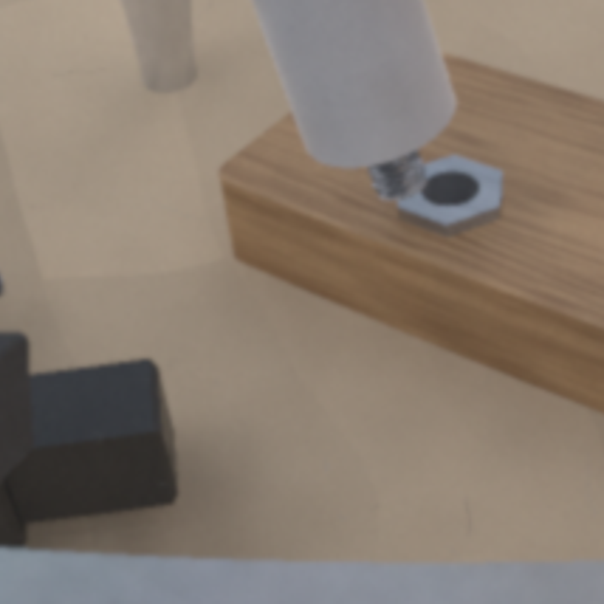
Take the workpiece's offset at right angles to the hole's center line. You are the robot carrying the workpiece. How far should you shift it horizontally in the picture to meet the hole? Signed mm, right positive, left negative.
+7.1 mm
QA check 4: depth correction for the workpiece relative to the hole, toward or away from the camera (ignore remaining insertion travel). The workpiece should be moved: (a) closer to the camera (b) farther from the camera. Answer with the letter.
b
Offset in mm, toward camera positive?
3.9 mm
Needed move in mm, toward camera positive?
-3.9 mm
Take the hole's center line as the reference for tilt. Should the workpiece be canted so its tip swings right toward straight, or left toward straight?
Left
